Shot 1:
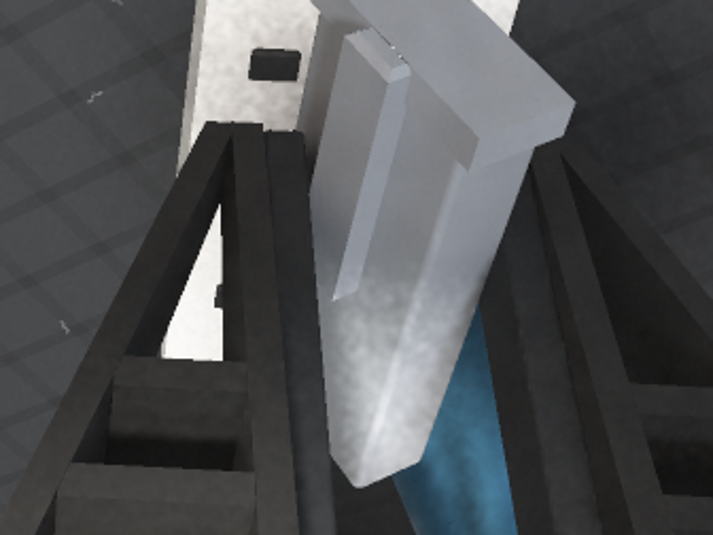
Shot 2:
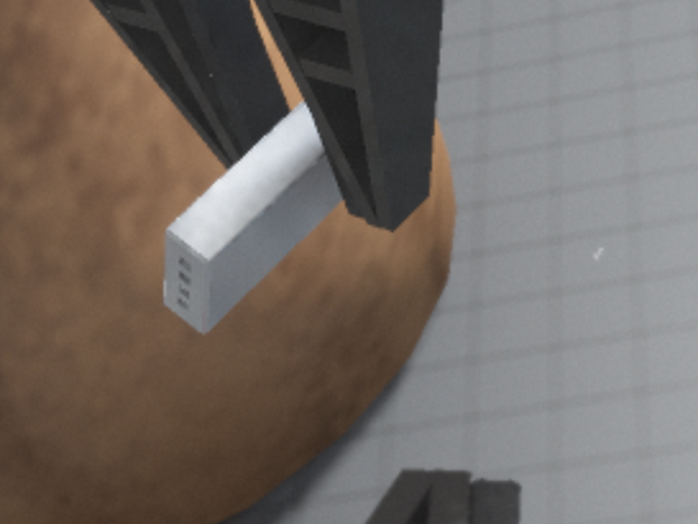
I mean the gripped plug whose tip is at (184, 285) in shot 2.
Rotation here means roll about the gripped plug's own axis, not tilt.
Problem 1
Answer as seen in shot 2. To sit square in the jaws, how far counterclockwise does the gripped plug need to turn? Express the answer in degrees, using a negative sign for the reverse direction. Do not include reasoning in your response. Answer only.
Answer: 30
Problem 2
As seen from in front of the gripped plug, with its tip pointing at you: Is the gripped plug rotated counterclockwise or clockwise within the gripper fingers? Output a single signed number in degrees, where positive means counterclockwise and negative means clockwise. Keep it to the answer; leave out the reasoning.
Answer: -30
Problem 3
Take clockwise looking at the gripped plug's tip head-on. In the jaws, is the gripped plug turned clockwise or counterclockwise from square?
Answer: Clockwise
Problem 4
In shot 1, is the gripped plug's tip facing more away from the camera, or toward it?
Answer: Away
